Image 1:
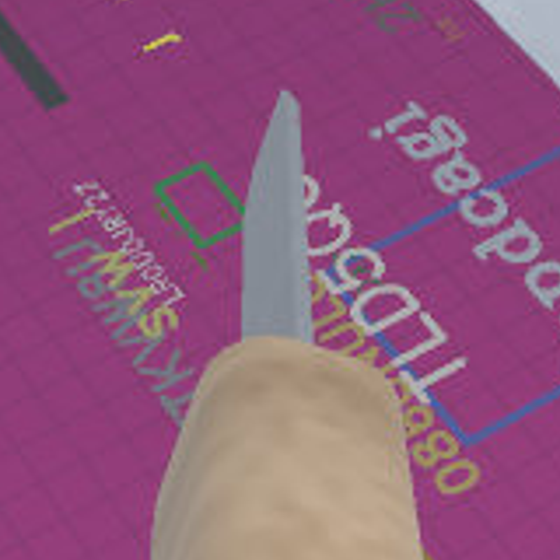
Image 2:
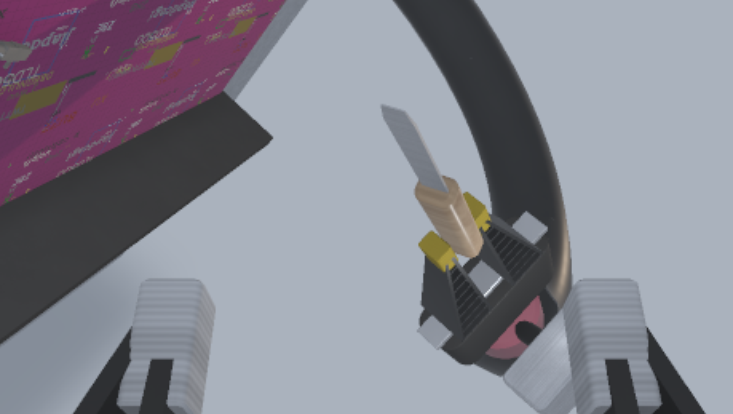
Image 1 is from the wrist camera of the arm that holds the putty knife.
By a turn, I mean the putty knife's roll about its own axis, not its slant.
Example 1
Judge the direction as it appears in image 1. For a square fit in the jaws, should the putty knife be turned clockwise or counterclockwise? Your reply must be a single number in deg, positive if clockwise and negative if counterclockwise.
-20
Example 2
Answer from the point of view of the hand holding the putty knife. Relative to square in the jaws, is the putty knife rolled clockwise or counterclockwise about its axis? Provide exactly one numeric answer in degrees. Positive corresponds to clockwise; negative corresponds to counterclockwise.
20
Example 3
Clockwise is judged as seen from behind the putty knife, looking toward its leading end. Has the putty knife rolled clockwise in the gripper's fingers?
yes
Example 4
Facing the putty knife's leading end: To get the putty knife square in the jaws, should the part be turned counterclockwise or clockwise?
clockwise
